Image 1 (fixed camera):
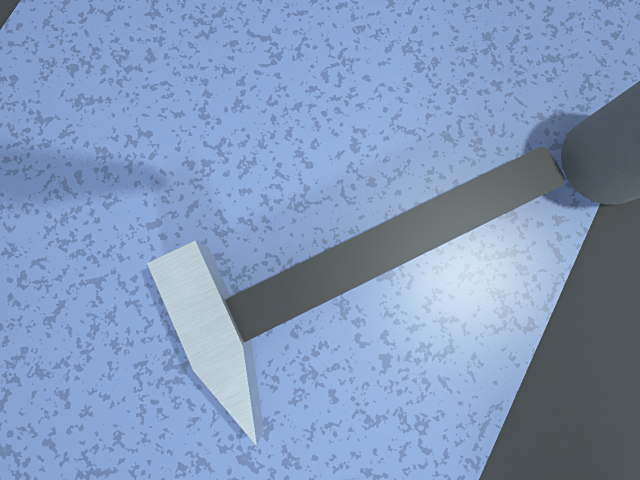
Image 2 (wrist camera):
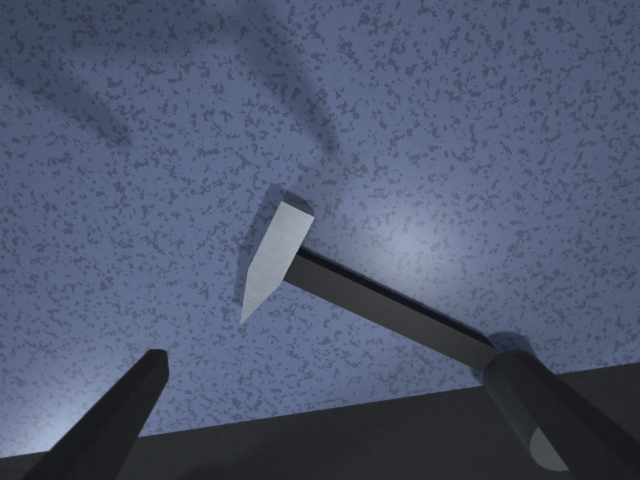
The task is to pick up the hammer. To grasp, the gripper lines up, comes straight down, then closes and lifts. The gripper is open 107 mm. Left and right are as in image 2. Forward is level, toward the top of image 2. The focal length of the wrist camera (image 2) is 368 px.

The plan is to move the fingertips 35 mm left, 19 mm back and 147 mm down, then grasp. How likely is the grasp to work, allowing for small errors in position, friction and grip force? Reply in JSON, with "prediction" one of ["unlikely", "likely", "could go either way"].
{"prediction": "likely"}

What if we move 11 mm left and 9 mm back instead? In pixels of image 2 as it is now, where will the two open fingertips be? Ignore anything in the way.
[136, 388] and [470, 391]

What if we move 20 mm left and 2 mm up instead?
[99, 367] and [446, 370]

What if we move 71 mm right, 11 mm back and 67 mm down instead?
[366, 300] and [576, 302]

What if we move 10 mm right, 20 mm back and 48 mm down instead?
[236, 338] and [471, 340]
